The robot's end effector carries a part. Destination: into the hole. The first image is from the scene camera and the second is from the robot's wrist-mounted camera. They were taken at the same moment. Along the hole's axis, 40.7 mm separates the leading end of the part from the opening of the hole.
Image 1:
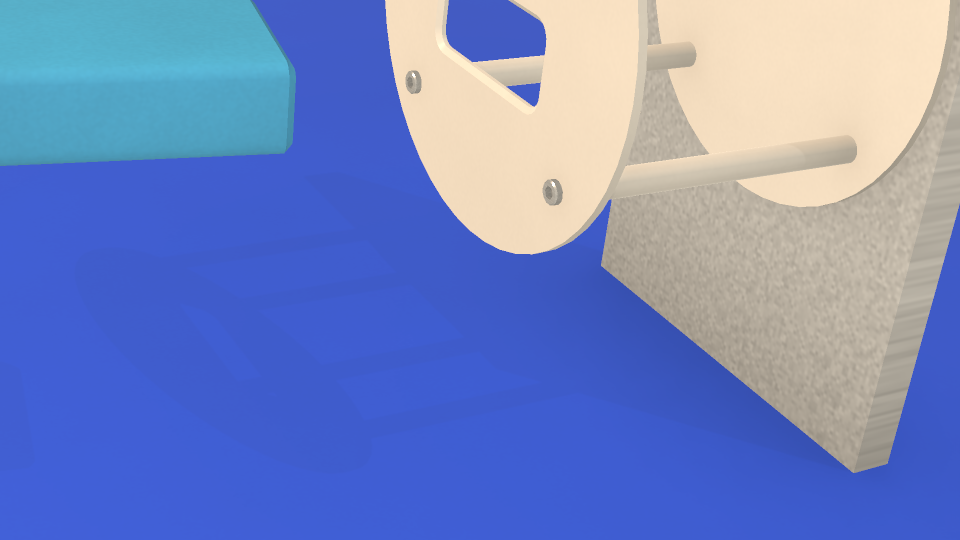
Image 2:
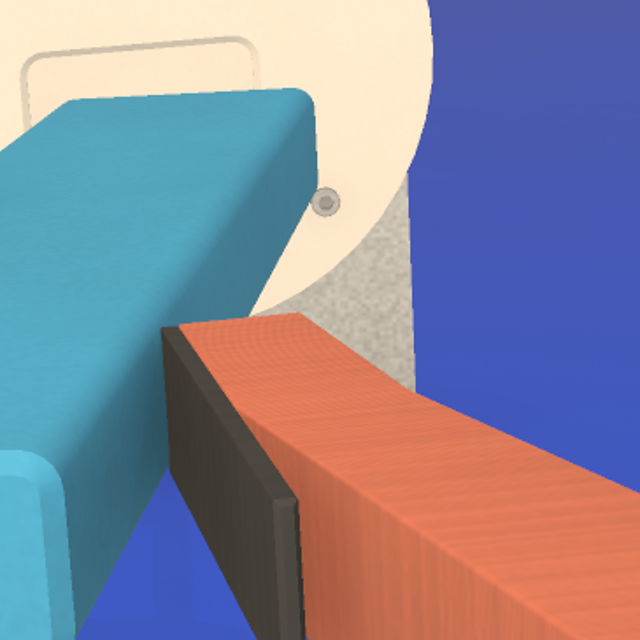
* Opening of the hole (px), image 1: (487, 35)
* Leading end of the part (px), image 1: (271, 71)
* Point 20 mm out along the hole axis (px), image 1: (378, 44)
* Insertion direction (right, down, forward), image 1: [0.86, -0.15, 0.48]
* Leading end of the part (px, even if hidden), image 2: (186, 148)
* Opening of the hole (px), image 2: (140, 100)
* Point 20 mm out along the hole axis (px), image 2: (139, 122)
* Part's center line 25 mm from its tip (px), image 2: (148, 191)
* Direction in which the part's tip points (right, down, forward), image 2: [0.33, -0.26, 0.91]
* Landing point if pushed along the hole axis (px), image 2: (181, 99)
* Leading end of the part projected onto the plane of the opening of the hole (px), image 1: (505, 49)

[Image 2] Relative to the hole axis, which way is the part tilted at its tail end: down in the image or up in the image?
Down

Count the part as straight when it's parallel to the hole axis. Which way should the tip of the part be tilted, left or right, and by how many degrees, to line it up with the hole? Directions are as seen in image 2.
Left, 11 degrees

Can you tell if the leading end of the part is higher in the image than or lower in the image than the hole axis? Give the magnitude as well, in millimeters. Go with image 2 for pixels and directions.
0 mm

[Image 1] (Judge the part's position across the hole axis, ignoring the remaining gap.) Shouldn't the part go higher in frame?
Yes

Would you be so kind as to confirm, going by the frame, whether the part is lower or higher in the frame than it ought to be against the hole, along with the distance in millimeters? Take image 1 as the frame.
Lower, 3 mm
